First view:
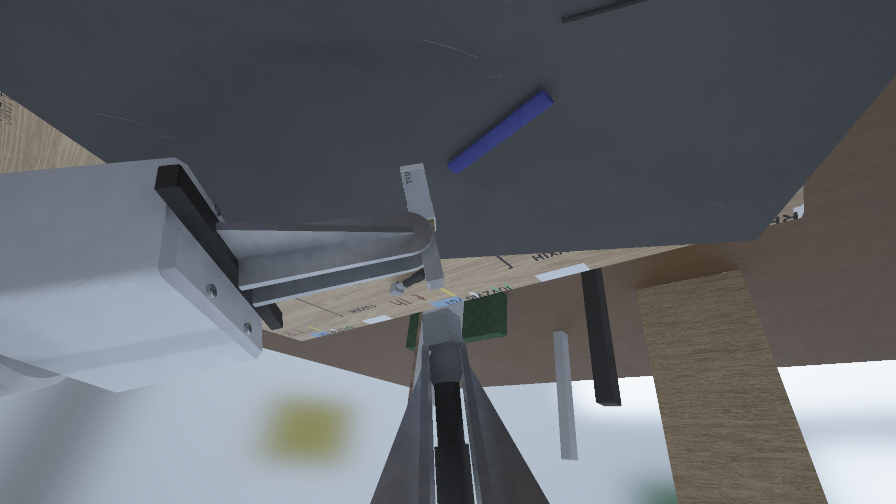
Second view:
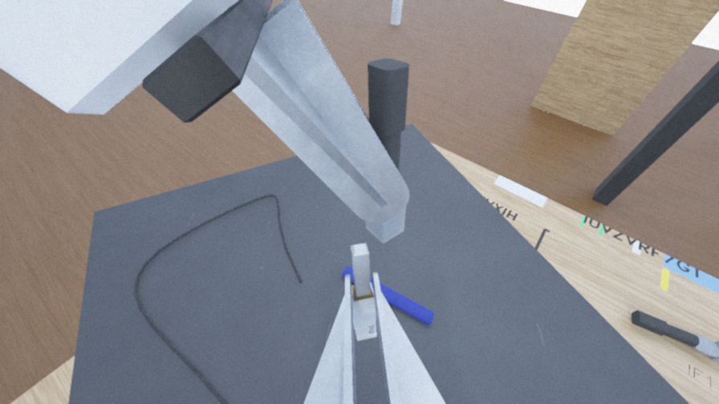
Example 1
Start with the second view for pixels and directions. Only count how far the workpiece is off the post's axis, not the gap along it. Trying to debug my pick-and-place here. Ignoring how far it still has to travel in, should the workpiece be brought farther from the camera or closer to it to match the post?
Closer

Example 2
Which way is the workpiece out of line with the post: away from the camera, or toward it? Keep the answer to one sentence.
It is out of line away from the camera.

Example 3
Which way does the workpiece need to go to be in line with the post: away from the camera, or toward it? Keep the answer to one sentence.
It needs to go toward the camera.

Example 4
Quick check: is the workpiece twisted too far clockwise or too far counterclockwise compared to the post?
counterclockwise

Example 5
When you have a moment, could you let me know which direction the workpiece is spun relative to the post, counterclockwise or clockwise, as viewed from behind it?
Counterclockwise

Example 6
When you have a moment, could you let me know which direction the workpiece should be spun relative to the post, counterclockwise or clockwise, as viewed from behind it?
Clockwise

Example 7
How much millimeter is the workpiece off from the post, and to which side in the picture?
12 mm to the right

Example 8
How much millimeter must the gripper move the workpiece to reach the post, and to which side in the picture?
12 mm to the left

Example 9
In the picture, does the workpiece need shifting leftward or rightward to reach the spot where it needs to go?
It needs shifting leftward.

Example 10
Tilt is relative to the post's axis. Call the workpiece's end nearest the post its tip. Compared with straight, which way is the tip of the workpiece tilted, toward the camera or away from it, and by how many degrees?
Away from the camera, 7°

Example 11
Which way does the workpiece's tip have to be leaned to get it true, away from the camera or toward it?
Toward

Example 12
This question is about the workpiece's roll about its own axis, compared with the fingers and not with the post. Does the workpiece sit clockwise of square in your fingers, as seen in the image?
No
